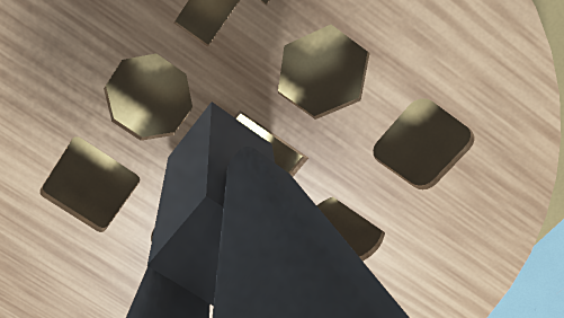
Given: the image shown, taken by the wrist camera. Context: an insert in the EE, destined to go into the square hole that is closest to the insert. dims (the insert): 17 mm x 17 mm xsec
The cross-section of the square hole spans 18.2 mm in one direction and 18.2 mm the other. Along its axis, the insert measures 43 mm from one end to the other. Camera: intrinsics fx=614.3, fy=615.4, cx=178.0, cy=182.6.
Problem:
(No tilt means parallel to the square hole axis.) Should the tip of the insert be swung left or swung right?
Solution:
It should be swung right.
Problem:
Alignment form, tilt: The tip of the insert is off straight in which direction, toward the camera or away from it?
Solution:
The tip is off straight by 4° toward the camera.
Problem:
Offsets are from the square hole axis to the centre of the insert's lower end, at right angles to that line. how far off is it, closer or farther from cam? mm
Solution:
closer, 4.4 mm
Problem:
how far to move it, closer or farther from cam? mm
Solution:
farther, 4.4 mm
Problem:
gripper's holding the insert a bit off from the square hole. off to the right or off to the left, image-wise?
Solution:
to the left
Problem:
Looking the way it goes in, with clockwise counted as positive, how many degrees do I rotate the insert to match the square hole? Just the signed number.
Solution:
-2
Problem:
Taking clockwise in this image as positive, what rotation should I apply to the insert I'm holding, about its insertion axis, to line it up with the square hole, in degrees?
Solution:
-2°
